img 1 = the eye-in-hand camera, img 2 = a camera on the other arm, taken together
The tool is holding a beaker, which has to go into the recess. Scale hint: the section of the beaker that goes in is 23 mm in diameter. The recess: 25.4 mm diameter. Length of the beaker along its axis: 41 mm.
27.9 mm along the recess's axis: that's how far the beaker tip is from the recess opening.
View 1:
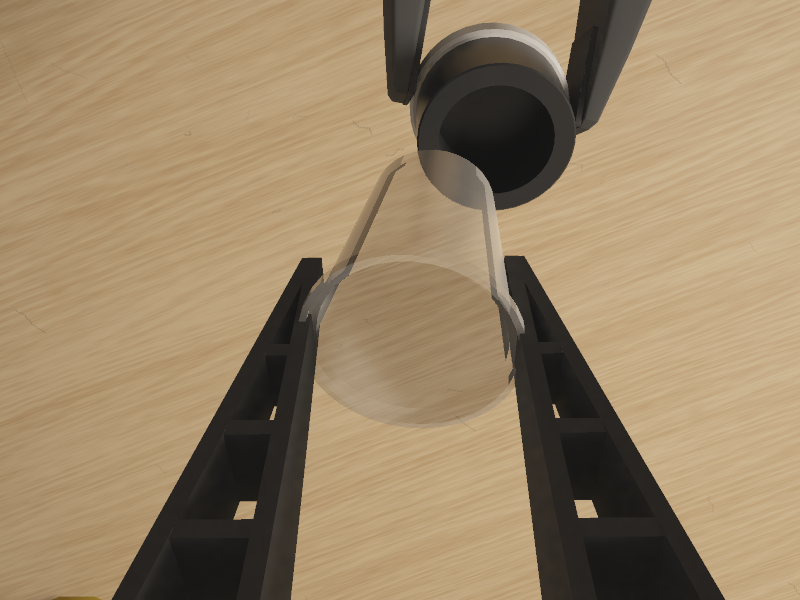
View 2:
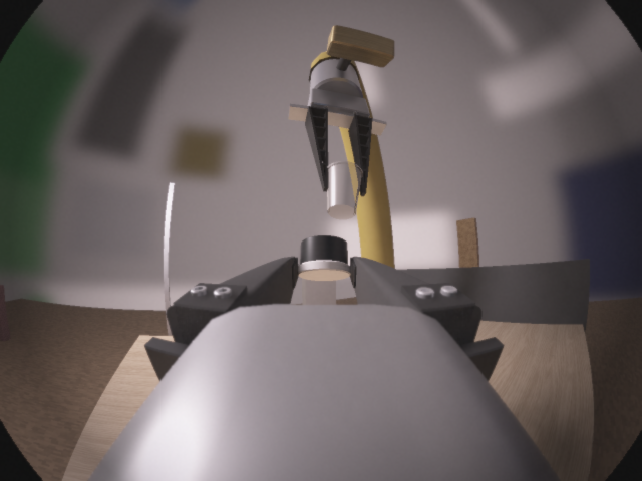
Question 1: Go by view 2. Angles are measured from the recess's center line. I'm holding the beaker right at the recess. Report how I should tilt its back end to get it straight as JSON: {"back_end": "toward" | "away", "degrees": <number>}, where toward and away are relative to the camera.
{"back_end": "toward", "degrees": 4.1}
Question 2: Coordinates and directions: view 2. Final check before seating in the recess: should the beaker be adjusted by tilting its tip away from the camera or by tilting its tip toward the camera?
It should be adjusted by tilting its tip 4.1° away from the camera.
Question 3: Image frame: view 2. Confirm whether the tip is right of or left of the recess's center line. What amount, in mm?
Right, 14.0 mm
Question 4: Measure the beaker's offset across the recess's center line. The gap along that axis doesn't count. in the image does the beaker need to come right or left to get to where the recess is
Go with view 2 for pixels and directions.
left
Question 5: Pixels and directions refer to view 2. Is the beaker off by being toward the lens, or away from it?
Away from the lens, 3.7 mm.
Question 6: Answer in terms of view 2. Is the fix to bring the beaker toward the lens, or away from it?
Toward the lens, 3.7 mm.
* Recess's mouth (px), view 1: [496, 141]
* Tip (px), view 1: [433, 204]
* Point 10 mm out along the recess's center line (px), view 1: [500, 162]
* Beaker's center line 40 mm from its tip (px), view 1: [411, 343]
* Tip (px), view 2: [341, 212]
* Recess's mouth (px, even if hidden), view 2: [324, 244]
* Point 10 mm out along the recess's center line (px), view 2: [324, 231]
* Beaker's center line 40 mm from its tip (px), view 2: [344, 175]
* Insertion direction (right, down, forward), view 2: [0.00, 0.93, -0.36]
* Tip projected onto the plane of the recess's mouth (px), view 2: [342, 245]
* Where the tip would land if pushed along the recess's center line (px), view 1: [429, 142]
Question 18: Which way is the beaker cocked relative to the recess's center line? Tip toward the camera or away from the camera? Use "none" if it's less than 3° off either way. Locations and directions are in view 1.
none
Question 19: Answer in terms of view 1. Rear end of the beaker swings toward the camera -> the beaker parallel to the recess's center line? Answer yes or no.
Yes
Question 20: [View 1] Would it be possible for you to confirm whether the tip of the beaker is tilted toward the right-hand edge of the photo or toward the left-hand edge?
It is tilted toward the right-hand edge.
